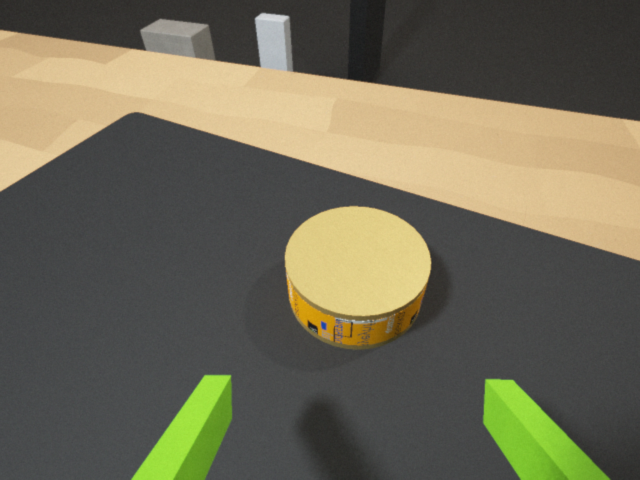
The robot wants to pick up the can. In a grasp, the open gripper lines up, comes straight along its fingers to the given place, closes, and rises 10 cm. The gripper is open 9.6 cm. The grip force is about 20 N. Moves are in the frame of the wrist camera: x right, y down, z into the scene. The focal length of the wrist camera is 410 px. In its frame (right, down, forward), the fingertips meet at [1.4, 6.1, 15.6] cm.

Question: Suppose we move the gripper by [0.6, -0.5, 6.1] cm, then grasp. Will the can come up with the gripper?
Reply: No.

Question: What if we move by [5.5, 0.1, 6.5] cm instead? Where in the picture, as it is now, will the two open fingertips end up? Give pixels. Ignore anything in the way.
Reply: [359, 353] and [538, 355]

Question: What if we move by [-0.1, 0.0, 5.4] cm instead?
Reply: [252, 356] and [439, 359]

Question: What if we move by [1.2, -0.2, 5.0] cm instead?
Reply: [277, 355] and [468, 358]
